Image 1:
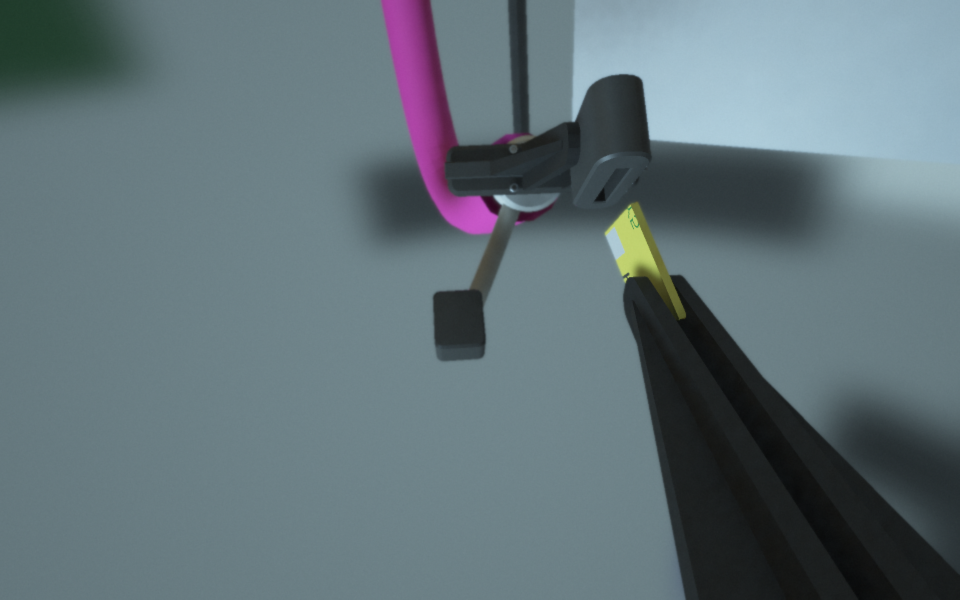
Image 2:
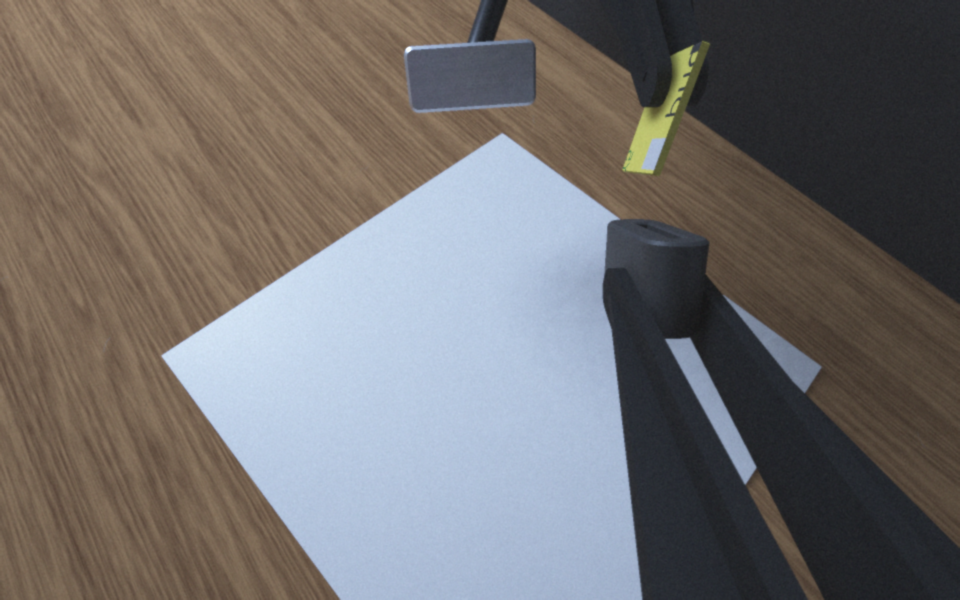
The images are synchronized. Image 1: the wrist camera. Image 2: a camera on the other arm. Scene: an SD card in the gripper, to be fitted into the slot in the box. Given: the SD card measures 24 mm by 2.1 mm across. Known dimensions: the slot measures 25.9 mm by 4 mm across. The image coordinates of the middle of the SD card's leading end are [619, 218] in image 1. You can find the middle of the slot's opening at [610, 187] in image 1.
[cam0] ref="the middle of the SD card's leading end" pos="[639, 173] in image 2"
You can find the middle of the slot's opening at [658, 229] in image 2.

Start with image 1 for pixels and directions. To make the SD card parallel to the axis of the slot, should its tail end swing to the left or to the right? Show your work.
Leading end at [619, 218]
10 mm back along its center line: [633, 250]
If it were straight, that would be at [623, 252]
The difference has a component of 10.2 px to the right
At about 3.76 px/mm, that's 10.2 / 3.76 = 2.7 mm
Its tail end leans asin(2.7 / 10) = 16° that way, so its leading end points to the left
Final answer: Left
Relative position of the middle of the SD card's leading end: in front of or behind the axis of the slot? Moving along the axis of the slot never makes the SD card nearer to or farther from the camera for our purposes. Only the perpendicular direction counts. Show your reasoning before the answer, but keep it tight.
Image 1: leading end at [619, 218], slot at [610, 187]
Image 2: leading end at [639, 173], slot at [658, 229]
Let g be the gap along the axis, d the offset away from image 1's camera, and s the offset to the right in image 1
s ≈ 1.6 mm
In image 1 it looks 8.9 mm out along the axis: 0.93 g + 0.37 d = 8.9
In image 2 it looks -6.4 mm across the axis (right is positive): 0.66 d + 0.75 s = -6.4
Solving: g = 14.2 mm, d = -11.5 mm
Final answer: In front
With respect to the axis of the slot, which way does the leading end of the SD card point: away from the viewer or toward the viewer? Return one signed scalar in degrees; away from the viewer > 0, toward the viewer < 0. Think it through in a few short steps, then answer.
Leading end at [619, 218]
10 mm back along its center line: [633, 250]
If it were straight, that would be at [623, 252]
The difference has a component of 0.8 px away from the viewer
At about 0.86 px/mm, that's 0.8 / 0.86 = 0.9 mm
Its tail end leans asin(0.9 / 10) = 5° that way, so its leading end points toward the viewer
Final answer: -5
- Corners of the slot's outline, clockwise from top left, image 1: [617, 169], [630, 168], [605, 202], [594, 203]
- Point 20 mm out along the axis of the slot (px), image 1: [617, 249]
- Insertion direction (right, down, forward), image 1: [-0.05, -0.98, 0.17]
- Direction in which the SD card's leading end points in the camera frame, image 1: [-0.33, -0.93, 0.15]
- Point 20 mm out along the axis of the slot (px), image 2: [665, 151]
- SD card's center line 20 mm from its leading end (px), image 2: [666, 99]
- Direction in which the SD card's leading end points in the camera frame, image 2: [-0.27, 0.92, 0.28]
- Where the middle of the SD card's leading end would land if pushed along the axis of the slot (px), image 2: [635, 223]
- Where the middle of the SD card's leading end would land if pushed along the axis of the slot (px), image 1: [614, 171]
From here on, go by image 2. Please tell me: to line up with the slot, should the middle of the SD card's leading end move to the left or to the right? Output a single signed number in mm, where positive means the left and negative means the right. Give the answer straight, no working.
-6.2
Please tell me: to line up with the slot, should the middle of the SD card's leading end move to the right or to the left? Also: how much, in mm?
6.2 mm right
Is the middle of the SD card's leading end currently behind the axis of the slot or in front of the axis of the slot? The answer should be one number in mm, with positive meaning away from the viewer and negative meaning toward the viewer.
9.8
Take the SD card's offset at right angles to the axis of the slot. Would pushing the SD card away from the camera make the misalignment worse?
Yes
